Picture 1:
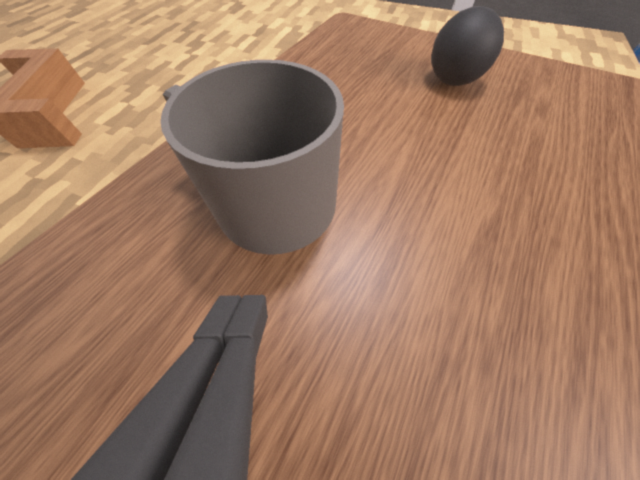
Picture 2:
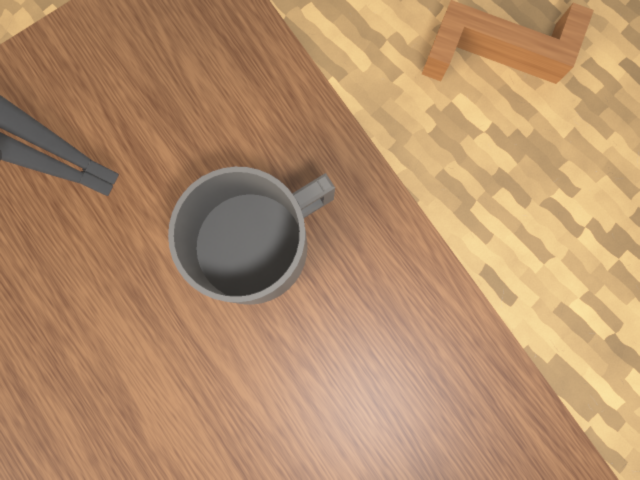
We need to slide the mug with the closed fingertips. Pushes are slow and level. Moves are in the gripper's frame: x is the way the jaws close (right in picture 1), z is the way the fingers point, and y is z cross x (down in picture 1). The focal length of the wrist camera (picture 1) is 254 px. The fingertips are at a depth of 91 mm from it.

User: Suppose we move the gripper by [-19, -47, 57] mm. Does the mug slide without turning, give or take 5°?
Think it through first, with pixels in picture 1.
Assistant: The push goes from [243, 307] to [225, 163].
In picture 1, it goes mostly up.
The center of mass is at [263, 168]. Projected to the push's height, it's at [253, 131].
The push's line passes left of the center of mass.
Pushing up, left of the center of mass, turns it clockwise.
Answer: No.
